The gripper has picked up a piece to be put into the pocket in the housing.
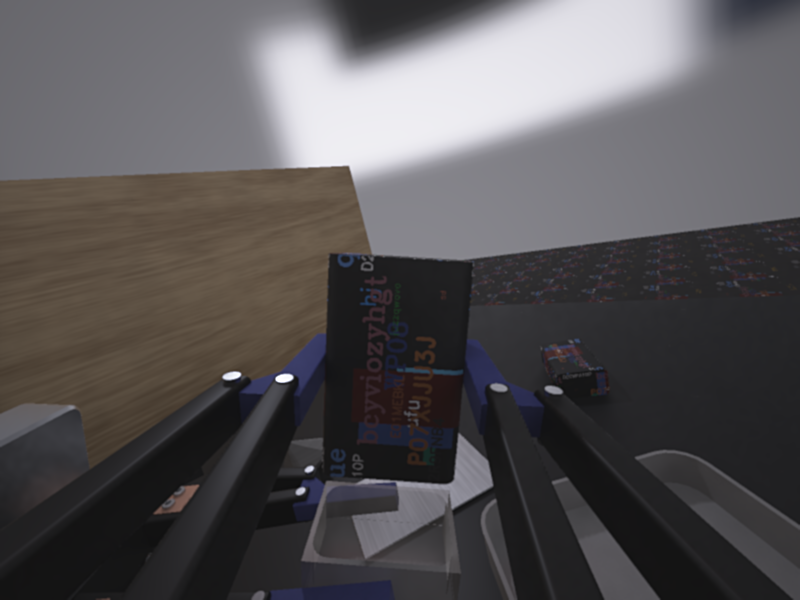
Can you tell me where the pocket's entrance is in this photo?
(384, 520)
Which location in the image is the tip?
(389, 456)
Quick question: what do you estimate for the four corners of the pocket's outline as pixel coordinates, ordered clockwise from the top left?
(329, 484), (445, 493), (454, 567), (308, 556)
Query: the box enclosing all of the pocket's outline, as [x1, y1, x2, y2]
[308, 484, 454, 567]
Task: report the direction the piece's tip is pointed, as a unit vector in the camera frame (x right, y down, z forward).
[-0.06, 0.99, 0.14]
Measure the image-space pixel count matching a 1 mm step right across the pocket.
2.4
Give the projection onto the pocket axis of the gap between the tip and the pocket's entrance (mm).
28.7 mm
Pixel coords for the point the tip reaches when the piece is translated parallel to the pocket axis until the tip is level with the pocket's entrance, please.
(386, 514)
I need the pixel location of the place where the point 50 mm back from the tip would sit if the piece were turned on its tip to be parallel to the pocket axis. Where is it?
(396, 339)
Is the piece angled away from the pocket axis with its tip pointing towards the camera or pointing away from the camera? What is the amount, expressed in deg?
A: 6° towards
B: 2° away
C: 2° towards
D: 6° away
A
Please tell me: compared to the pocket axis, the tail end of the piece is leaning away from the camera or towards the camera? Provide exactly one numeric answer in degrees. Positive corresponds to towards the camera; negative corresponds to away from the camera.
-6
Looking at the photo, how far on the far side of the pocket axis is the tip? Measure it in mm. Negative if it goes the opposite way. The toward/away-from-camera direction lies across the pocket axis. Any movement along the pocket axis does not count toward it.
+3.2
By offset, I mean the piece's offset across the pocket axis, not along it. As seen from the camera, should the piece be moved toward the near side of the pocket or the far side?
near
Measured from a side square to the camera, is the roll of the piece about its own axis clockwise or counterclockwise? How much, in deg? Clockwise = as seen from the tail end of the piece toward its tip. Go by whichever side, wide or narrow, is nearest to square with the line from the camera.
clockwise, 1°
